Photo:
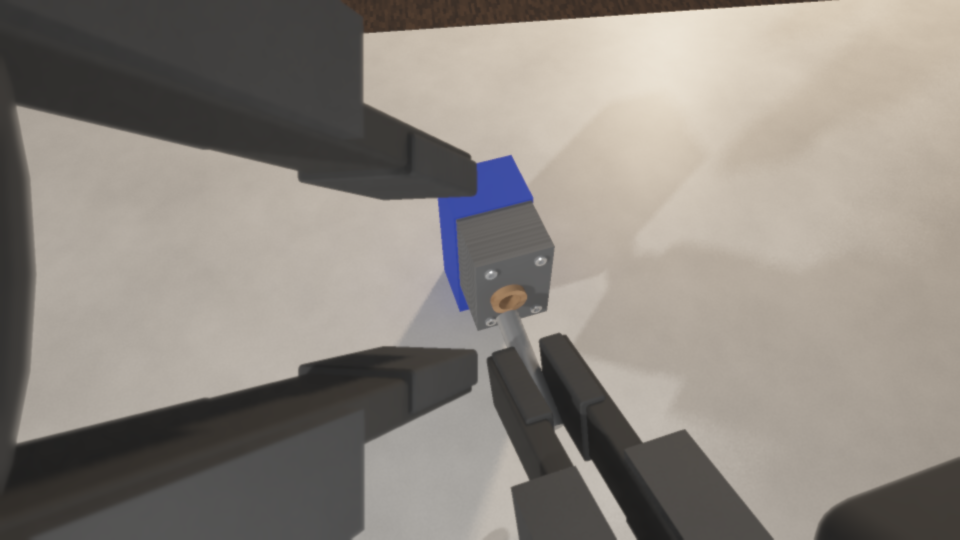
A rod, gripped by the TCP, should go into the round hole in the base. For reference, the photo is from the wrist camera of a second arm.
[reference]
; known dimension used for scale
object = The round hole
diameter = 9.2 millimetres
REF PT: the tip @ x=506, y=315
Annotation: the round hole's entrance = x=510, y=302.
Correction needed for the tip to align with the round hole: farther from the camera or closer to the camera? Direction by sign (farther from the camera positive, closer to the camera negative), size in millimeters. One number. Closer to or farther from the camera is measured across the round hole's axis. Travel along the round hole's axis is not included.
+0.9

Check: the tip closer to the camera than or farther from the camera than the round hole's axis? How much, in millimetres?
0.9 mm closer

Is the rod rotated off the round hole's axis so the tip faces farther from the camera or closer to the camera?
Closer

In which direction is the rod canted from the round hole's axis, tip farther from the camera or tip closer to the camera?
Closer

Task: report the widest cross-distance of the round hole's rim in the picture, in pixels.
24

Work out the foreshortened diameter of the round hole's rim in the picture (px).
12

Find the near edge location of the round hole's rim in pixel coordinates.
x=507, y=296

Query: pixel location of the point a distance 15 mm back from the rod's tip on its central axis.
x=521, y=351

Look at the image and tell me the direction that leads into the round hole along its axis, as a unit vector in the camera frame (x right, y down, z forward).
[-0.31, -0.76, 0.57]

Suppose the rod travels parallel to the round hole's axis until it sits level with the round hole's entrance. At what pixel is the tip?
x=502, y=304

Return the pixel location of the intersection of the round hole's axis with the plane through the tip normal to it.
x=514, y=313

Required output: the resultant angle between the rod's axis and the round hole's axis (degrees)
11
